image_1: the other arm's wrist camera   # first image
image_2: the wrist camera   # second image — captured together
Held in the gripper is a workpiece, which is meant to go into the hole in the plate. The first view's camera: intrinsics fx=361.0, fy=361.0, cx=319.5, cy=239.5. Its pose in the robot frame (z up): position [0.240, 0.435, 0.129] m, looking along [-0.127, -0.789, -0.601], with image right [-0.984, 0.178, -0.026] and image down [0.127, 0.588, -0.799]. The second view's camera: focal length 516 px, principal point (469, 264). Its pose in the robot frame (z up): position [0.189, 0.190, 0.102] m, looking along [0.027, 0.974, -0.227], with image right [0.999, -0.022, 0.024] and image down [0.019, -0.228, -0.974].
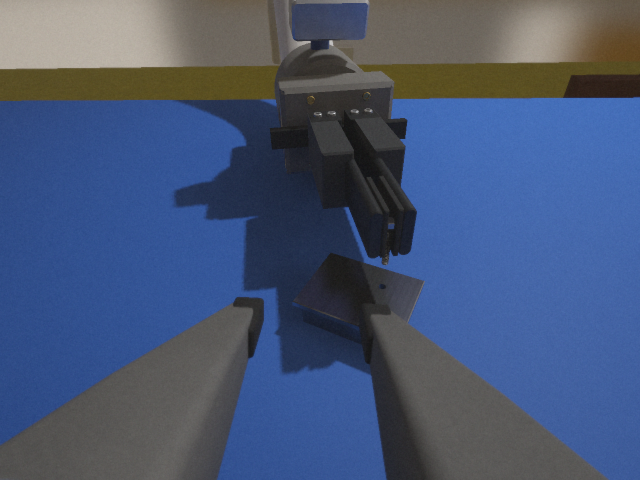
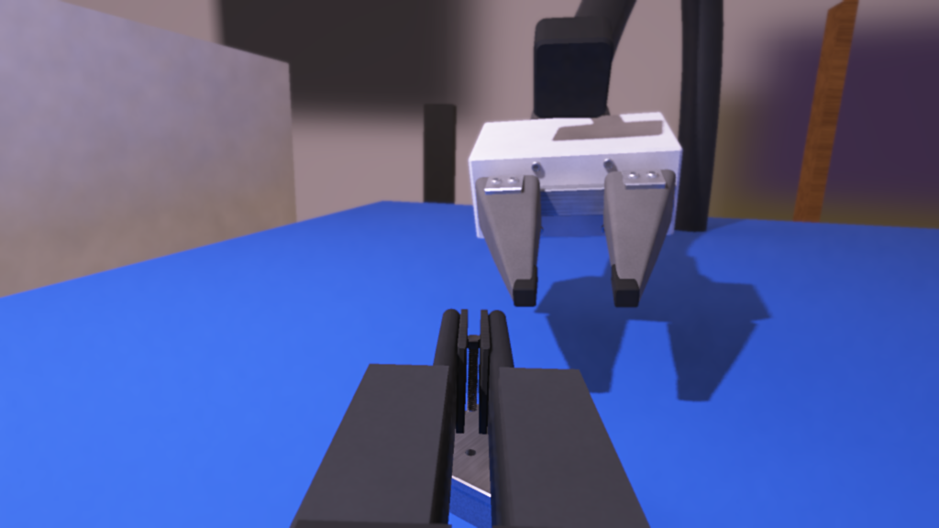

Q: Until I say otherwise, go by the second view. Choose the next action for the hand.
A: It's lined up and straight, so slide it straight in.
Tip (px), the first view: (384, 263)
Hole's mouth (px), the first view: (382, 286)
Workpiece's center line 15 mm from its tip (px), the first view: (387, 234)
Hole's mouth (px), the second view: (470, 452)
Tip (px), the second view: (471, 409)
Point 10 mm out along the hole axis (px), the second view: (471, 421)
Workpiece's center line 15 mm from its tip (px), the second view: (473, 360)
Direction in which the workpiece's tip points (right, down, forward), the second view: [-0.02, 0.97, 0.23]
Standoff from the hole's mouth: 13.8 mm
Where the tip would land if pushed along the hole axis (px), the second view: (470, 452)
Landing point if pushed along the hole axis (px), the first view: (382, 286)
